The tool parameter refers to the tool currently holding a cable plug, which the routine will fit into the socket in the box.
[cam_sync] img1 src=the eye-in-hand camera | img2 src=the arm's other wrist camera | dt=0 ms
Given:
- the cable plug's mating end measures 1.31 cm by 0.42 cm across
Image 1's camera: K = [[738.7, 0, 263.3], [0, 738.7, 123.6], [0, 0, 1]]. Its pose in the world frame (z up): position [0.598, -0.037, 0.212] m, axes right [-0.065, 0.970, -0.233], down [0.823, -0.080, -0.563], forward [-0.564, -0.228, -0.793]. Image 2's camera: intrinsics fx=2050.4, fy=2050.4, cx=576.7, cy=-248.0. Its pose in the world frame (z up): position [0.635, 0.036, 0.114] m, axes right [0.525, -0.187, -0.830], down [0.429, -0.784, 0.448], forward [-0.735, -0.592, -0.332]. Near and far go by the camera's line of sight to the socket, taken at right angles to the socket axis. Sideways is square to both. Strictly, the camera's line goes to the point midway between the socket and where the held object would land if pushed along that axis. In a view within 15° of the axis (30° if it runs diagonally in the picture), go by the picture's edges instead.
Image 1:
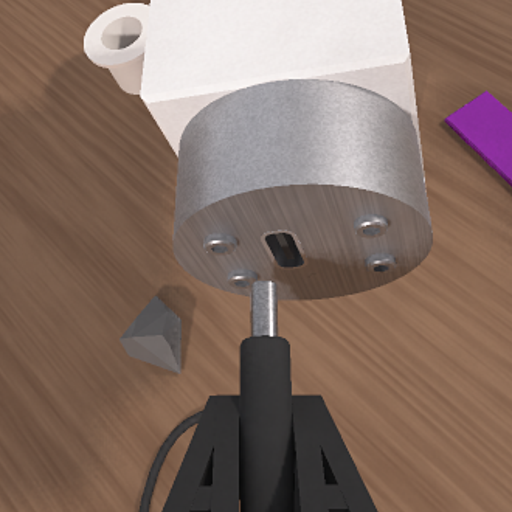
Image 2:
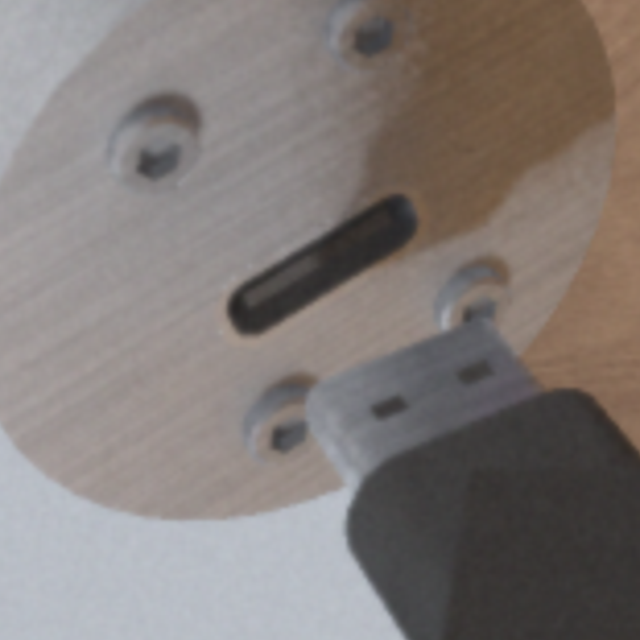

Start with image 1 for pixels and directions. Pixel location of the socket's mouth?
[285, 250]
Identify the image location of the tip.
[263, 296]
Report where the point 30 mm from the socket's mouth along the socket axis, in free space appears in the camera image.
[290, 436]
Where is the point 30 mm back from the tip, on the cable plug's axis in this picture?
[265, 494]
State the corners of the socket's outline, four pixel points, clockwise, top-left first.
[262, 234], [290, 231], [305, 265], [280, 268]
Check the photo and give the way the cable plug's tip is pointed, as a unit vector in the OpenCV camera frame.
[-0.01, -0.81, 0.58]
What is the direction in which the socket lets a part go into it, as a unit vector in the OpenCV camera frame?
[-0.01, -0.81, 0.58]
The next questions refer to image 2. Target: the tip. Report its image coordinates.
[400, 372]
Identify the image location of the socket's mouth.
[324, 264]
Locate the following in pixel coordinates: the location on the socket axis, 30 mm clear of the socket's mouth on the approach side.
[559, 583]
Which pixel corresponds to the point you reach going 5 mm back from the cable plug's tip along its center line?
[437, 421]
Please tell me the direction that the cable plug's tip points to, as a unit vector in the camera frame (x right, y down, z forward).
[-0.51, -0.37, 0.78]
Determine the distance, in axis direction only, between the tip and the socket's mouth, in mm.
7.5 mm
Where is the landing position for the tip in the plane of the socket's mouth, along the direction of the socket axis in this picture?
[349, 302]
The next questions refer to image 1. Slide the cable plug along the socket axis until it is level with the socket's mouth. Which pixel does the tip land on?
[262, 254]
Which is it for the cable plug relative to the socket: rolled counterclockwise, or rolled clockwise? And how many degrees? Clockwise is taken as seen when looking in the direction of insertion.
Clockwise, 15 degrees
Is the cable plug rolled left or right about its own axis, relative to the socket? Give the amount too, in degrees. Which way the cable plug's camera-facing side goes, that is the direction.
Right, 15 degrees
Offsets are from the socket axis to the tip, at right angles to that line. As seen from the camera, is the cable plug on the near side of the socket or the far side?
far
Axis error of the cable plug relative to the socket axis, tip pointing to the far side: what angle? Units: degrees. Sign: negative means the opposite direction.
0
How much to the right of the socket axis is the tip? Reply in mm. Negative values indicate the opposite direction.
-3.8
